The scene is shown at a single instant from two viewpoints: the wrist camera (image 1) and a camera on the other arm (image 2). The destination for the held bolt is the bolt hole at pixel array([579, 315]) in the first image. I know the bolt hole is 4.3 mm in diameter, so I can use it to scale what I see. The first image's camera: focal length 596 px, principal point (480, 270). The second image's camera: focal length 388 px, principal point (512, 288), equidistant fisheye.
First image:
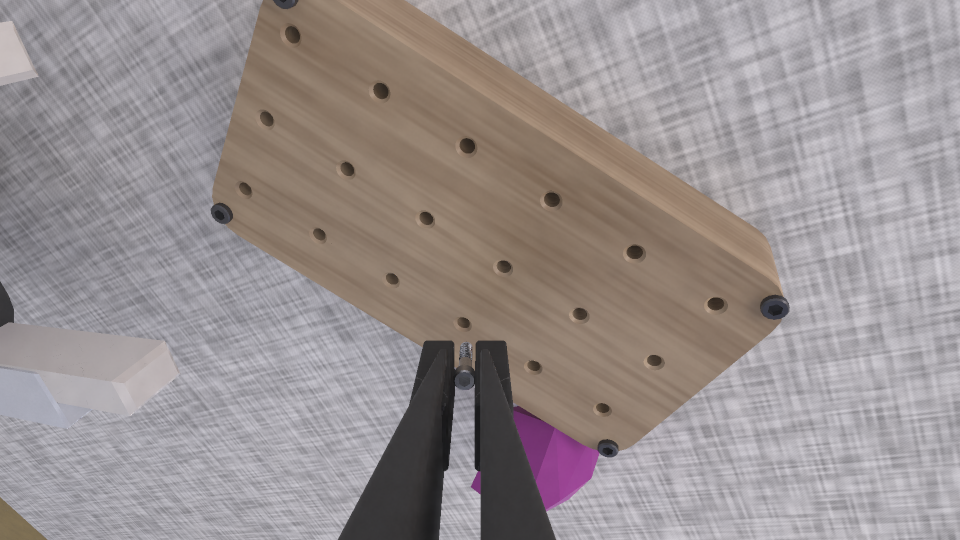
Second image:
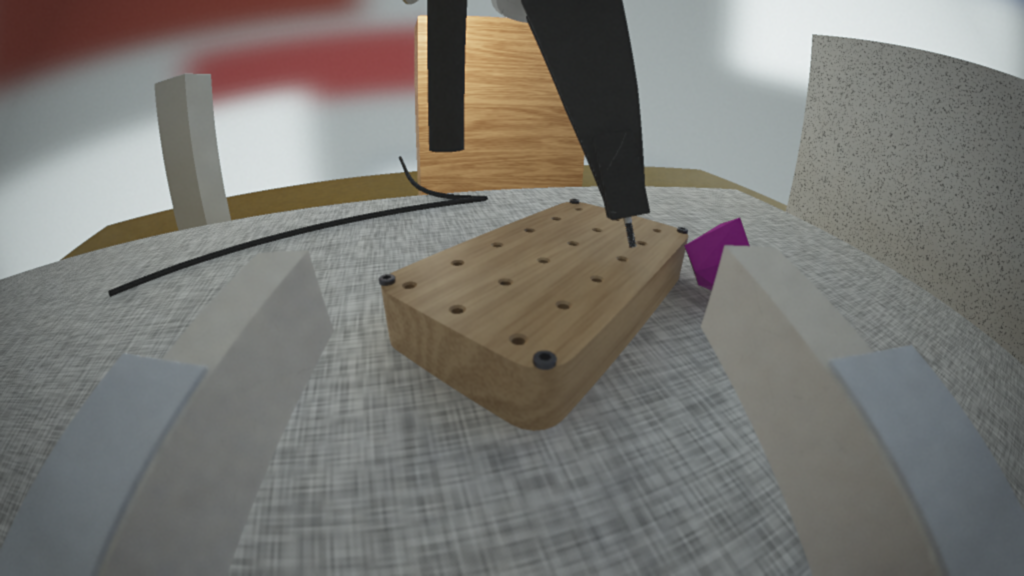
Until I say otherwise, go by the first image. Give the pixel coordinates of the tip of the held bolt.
(466, 347)
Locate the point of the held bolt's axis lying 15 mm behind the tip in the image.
(465, 367)
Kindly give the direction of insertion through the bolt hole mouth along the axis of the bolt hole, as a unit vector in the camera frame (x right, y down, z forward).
[0.26, -0.52, 0.81]
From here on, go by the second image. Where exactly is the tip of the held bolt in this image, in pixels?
(632, 247)
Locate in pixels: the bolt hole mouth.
(597, 230)
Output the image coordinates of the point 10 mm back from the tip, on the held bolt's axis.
(628, 226)
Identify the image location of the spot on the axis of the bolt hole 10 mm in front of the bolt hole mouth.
(599, 212)
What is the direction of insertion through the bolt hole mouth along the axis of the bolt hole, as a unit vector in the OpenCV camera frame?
[-0.03, 0.87, 0.48]
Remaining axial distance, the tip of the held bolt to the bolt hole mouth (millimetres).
5.4 mm
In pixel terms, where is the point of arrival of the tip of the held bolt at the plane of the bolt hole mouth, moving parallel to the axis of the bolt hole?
(631, 257)
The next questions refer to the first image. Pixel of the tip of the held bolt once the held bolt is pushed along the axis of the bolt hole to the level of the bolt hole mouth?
(471, 336)
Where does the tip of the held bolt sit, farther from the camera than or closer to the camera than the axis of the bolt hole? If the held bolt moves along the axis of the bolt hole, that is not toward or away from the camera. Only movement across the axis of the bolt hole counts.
farther
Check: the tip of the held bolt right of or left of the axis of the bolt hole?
left
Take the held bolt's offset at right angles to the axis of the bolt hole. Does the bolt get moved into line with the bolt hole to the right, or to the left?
right
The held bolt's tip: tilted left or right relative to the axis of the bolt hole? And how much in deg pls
10.5 degrees left
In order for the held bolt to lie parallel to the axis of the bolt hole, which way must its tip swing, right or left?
right
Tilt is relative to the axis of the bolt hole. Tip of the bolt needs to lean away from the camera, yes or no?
No
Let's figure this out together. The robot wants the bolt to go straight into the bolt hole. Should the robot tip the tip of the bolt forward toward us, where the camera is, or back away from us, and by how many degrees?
Forward toward us, 20.6 degrees.
